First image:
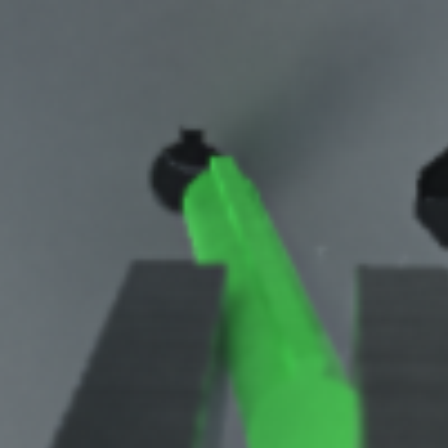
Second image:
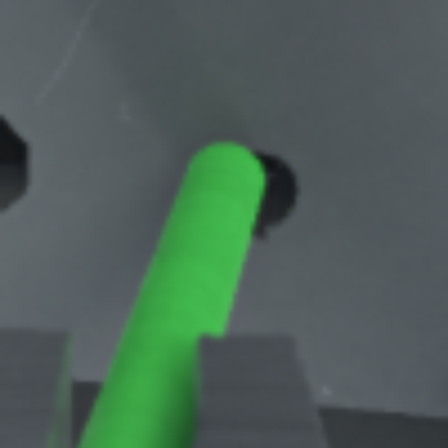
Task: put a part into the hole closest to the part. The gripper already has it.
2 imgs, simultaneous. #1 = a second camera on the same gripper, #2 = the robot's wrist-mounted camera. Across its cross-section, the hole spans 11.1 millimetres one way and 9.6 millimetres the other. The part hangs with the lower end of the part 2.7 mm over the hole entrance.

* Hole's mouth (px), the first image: [190, 179]
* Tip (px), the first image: [221, 205]
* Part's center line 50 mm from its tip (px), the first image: [269, 331]
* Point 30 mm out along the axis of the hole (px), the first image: [180, 262]
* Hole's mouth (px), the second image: [257, 191]
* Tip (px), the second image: [225, 179]
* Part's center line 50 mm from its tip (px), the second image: [154, 392]
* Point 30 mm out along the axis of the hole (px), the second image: [255, 287]
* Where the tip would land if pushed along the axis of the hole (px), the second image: [226, 171]
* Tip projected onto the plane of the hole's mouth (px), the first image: [221, 198]
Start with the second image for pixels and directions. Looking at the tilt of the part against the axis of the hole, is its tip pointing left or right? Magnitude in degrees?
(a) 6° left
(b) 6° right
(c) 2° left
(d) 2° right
b
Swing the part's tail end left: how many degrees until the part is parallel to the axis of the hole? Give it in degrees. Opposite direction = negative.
-6
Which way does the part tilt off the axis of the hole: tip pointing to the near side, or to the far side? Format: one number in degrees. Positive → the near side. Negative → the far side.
5
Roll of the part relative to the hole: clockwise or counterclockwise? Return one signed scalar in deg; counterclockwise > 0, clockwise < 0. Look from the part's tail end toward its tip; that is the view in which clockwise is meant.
4
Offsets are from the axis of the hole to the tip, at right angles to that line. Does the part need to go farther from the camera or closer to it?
Farther from the camera, by 2.4 mm.
